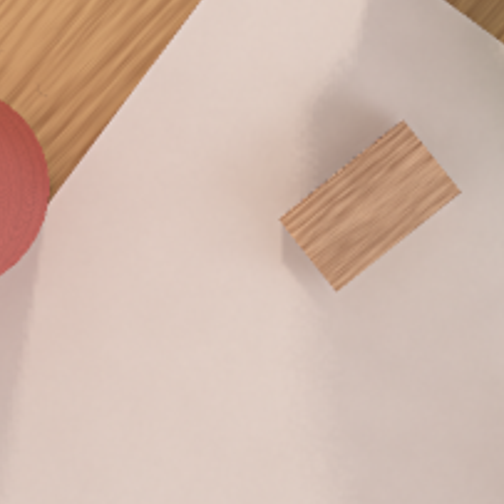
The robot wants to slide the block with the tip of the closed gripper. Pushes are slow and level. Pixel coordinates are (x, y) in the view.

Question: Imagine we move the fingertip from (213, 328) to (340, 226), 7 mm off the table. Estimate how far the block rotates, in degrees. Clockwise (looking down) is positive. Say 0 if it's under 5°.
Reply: 0

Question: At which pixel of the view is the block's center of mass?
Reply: (368, 204)

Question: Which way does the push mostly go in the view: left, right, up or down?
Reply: right
